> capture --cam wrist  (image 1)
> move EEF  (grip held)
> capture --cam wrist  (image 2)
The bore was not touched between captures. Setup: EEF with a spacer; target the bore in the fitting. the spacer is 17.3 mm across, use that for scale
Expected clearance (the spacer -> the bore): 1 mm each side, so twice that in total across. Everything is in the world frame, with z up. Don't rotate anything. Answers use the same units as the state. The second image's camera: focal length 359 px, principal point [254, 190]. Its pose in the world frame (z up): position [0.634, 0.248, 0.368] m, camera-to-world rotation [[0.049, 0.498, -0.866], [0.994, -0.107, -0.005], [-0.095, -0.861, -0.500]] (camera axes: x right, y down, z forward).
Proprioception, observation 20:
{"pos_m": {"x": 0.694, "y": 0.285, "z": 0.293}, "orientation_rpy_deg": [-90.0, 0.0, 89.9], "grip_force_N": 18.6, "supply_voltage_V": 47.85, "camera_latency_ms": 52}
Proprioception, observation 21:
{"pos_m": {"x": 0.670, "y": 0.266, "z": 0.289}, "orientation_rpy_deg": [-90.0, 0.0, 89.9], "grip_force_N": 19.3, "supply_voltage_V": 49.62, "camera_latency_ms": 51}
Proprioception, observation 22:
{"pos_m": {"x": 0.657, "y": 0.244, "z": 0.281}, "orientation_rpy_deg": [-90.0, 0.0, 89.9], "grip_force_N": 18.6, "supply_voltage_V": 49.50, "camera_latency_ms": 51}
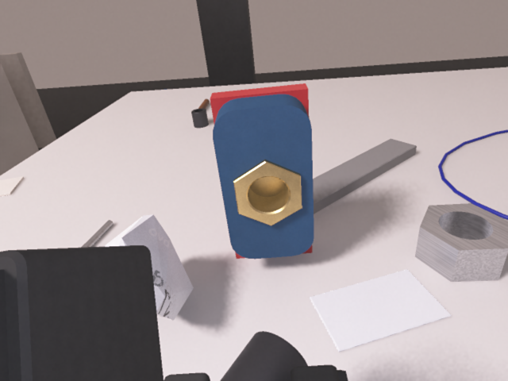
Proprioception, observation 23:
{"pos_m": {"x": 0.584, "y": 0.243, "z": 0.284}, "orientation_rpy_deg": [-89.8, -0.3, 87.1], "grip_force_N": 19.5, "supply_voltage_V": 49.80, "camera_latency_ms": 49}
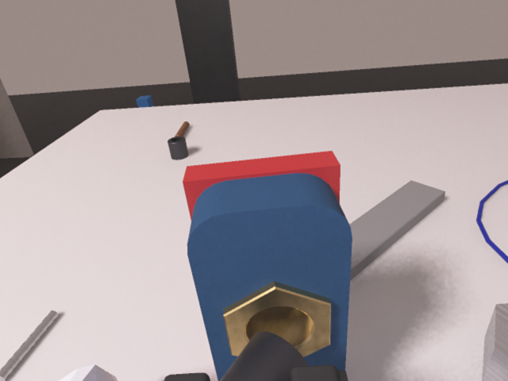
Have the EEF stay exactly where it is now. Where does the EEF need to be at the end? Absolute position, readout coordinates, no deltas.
{"x": 0.584, "y": 0.243, "z": 0.284}
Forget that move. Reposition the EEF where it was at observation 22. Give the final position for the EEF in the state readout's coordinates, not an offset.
{"x": 0.657, "y": 0.244, "z": 0.281}
